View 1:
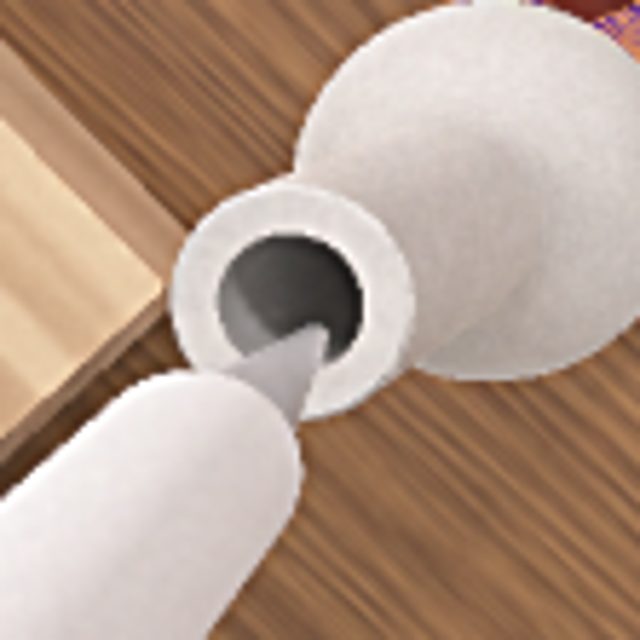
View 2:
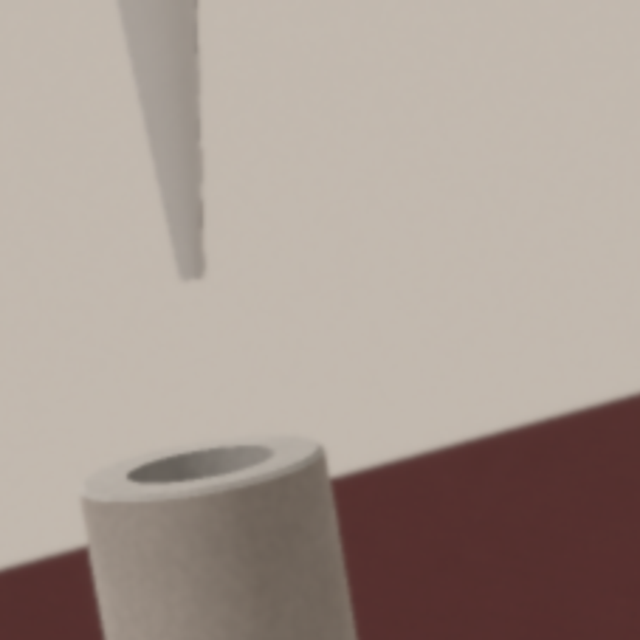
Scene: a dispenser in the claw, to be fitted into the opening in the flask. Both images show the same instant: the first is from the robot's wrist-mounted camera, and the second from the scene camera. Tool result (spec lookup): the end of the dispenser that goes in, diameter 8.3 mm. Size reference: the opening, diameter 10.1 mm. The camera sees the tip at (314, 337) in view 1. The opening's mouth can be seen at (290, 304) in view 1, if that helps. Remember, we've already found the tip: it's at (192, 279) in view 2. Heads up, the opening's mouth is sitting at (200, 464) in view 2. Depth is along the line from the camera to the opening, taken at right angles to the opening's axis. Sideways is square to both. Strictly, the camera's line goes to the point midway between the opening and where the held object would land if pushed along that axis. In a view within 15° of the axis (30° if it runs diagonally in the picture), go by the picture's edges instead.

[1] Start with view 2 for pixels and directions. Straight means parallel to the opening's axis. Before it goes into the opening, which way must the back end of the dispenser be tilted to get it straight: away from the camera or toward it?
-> The back end must be tilted 8° toward the camera.

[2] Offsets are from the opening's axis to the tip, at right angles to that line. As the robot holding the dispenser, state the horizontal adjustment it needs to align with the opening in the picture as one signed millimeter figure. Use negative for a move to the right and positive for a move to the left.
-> +1.6 mm

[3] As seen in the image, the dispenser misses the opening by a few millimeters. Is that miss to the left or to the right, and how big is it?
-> To the right, 1.6 mm

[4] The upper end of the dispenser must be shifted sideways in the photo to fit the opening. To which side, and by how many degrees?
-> Left, 3°

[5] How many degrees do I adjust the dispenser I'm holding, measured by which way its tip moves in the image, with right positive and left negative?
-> 3°

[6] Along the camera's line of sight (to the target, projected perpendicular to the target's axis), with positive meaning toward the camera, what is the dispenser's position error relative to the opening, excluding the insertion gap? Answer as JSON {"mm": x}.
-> {"mm": -5.2}

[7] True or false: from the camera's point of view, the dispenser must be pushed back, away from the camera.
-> False
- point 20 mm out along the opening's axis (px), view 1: (181, 365)
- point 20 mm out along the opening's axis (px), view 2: (149, 168)
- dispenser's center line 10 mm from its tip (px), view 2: (173, 129)
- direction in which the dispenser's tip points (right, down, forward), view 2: [0.12, 0.98, 0.16]
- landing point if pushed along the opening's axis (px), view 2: (221, 446)
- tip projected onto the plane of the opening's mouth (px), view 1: (370, 303)
